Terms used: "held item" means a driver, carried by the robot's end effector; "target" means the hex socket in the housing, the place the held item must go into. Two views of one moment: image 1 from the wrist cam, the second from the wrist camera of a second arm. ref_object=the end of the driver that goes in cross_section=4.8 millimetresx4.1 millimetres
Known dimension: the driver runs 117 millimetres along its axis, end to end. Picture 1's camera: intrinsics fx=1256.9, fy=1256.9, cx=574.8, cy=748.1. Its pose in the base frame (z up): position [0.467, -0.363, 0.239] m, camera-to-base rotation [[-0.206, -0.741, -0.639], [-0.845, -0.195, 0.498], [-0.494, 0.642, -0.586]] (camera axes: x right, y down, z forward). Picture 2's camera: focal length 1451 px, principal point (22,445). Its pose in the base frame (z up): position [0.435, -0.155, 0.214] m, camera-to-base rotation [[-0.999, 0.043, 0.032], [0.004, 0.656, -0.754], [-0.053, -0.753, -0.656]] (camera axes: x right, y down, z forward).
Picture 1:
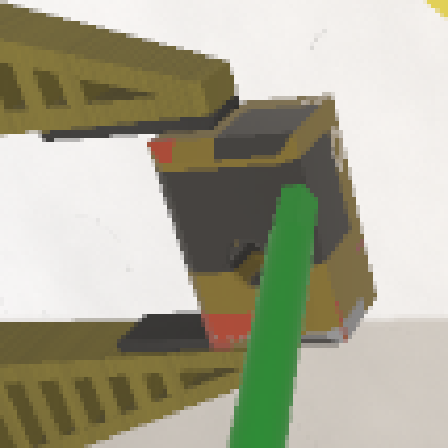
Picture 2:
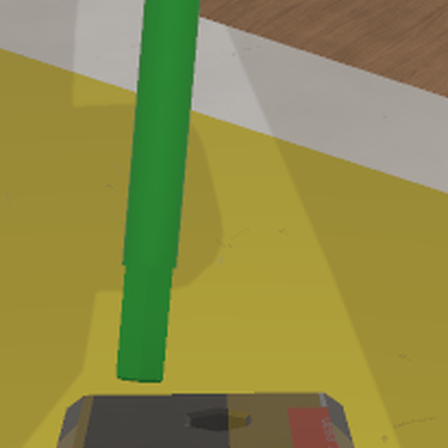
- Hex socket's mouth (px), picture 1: (249,264)
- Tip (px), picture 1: (297,203)
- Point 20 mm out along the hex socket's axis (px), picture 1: (183,338)
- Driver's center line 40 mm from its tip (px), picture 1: (265,395)
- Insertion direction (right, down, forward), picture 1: [0.16, -0.67, 0.73]
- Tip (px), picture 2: (139,380)
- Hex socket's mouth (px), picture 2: (218,419)
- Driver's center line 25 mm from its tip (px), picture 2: (164,92)
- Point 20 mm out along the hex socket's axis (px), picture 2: (216,177)
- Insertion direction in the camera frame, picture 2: [0.05, 0.94, 0.34]
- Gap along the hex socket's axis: 0.9 mm
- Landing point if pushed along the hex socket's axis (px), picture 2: (139,389)
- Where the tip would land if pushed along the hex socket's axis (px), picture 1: (300,200)

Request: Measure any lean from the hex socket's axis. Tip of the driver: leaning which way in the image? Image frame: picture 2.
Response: Left

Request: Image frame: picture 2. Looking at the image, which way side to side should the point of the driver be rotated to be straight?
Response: Right

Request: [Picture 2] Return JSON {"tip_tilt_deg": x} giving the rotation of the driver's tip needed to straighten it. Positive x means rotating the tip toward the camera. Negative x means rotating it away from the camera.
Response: {"tip_tilt_deg": -13.0}

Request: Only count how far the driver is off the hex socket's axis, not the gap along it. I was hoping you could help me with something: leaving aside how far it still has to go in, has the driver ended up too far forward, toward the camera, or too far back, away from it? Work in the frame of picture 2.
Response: back

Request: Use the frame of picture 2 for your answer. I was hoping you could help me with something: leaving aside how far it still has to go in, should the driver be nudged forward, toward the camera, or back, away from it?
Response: forward

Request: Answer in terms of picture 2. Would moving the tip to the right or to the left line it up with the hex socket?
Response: Right

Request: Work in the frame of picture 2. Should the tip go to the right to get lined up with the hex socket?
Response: Yes
